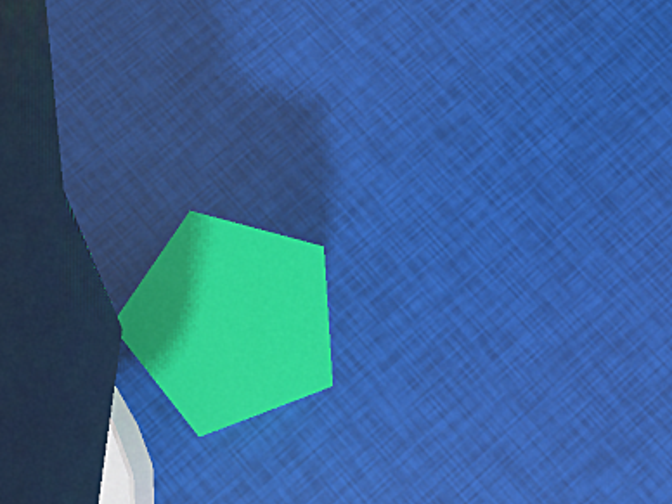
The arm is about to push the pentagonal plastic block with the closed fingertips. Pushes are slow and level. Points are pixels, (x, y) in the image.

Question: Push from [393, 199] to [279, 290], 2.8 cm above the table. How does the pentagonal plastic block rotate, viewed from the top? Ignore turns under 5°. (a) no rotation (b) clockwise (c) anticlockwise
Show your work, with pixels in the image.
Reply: In the image, it goes mostly left.
The center of mass is at [231, 333].
The push's line passes through the center of mass.
Pushing left, through the center of mass, slides it with almost no turn.
Answer: a
